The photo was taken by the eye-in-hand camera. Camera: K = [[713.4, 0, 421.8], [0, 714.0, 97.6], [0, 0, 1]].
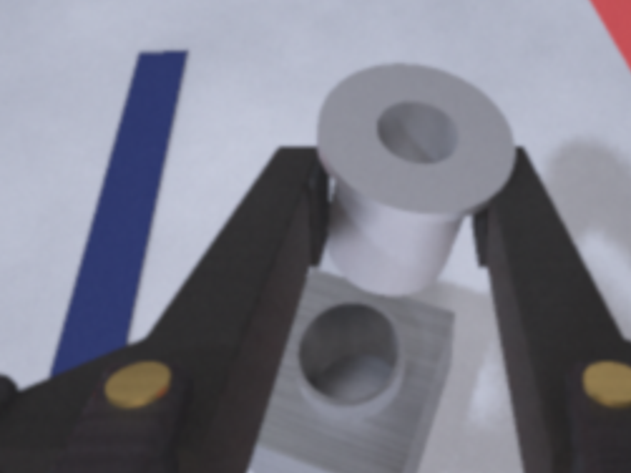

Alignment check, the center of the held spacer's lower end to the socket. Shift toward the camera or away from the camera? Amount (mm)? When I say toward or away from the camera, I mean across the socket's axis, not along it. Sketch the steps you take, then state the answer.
Lower end at (388, 239), socket at (348, 349)
Gap along the axis ≈ 44.2 mm
Pushed straight in, it lands at (395, 349)
Its miss has a component of 7.9 px toward the camera
Scale that way ≈ 4.51 px/mm
Offset = 7.9 / 4.51 = 1.8 mm
=> Away, 1.8 mm

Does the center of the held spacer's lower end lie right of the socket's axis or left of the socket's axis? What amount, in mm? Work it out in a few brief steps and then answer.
Lower end at (388, 239), socket at (348, 349)
Gap along the axis ≈ 44.2 mm
Pushed straight in, it lands at (395, 349)
Its miss has a component of 46.6 px right
Scale that way ≈ 4.7 px/mm
Offset = 46.6 / 4.7 = 9.9 mm
=> Right, 9.9 mm

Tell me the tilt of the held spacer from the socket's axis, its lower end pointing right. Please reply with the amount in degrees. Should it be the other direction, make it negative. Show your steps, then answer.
Lower end at (388, 239)
20 mm back along its center line: (409, 163)
If it were straight, that would be at (383, 166)
The difference has a component of 25.7 px right
At about 6.7 px/mm, that's 25.7 / 6.7 = 3.8 mm
Its top leans asin(3.8 / 20) = 11° that way, so its lower end points left
=> -11

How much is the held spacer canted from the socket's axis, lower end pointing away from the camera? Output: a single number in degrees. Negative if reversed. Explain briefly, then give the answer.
Lower end at (388, 239)
20 mm back along its center line: (409, 163)
If it were straight, that would be at (383, 166)
The difference has a component of 1.0 px away from the camera
At about 5.35 px/mm, that's 1.0 / 5.35 = 0.2 mm
Its top leans asin(0.2 / 20) = 1° that way, so its lower end points toward the camera
=> -1
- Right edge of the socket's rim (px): (398, 341)
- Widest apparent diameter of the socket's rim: 103 px
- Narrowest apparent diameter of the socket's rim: 95 px
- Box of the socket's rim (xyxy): [298, 303, 398, 400]
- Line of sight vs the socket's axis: 24°
